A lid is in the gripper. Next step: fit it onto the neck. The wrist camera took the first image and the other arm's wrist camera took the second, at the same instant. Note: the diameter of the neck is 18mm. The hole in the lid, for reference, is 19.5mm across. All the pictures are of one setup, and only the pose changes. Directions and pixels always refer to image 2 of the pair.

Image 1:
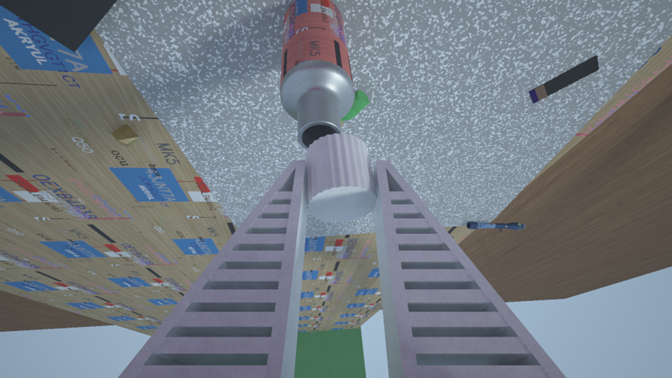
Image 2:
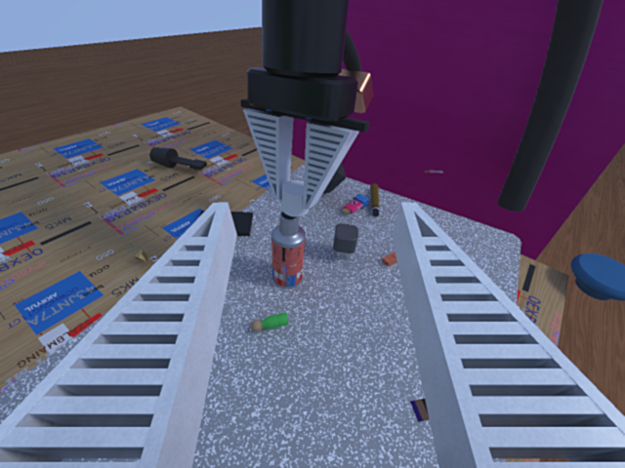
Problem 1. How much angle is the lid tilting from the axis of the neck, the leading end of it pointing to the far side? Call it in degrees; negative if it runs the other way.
+0.6
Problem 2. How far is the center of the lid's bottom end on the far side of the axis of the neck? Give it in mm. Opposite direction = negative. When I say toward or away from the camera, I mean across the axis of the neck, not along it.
-3
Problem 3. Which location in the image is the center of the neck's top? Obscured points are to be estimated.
[289, 214]

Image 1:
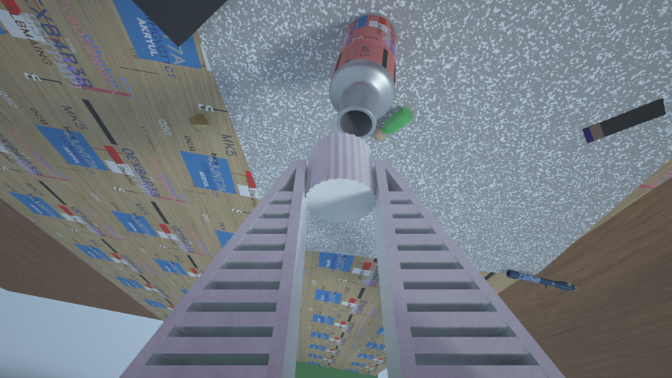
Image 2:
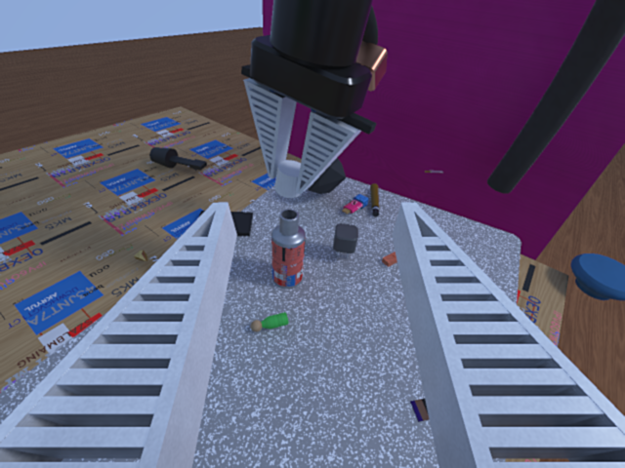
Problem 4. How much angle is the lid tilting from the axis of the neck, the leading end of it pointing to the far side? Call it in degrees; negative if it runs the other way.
+4.5
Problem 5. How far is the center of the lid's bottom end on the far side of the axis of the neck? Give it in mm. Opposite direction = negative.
+4
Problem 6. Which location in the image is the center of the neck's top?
[289, 214]
